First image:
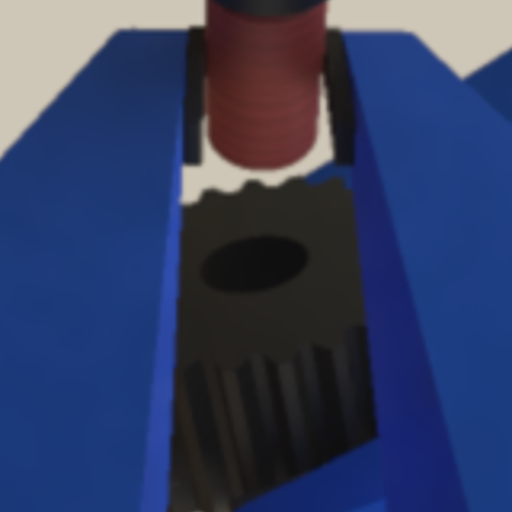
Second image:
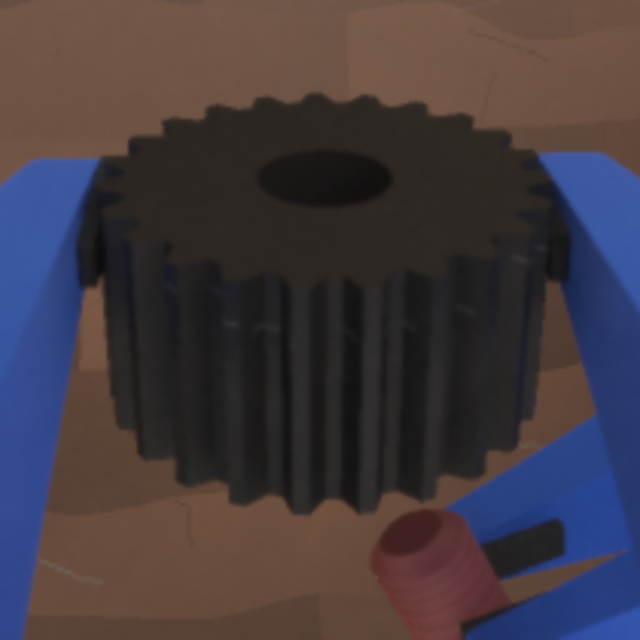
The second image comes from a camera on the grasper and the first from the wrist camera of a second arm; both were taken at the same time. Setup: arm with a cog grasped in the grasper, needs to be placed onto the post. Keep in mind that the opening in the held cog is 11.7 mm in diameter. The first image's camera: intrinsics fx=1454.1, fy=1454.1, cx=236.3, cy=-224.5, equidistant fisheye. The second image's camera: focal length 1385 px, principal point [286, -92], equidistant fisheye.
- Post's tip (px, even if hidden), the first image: [261, 142]
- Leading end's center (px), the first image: [254, 263]
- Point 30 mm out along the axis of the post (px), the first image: [254, 316]
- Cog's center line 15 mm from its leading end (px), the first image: [276, 376]
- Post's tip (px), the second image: [410, 532]
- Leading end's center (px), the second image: [323, 384]
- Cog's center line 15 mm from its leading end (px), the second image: [324, 243]
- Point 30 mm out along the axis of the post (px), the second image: [278, 301]
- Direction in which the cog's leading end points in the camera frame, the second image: [0.01, 0.97, 0.24]
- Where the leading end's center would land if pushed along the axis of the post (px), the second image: [408, 532]
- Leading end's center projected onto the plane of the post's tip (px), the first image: [258, 141]
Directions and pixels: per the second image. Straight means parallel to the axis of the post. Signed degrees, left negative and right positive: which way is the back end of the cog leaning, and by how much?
+24°
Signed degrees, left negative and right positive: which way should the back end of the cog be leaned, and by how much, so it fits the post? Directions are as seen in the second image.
-24°
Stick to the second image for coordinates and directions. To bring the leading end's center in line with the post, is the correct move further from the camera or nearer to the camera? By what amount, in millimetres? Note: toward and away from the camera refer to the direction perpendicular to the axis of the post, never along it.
0.2 mm nearer
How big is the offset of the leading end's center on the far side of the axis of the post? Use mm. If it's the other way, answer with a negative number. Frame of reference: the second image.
0.2
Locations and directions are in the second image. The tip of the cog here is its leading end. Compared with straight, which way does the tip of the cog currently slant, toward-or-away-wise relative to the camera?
Away from the camera
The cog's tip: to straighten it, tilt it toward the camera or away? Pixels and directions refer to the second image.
Toward, by 8°.
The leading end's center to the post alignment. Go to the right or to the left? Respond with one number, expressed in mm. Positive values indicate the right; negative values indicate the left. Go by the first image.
0.3
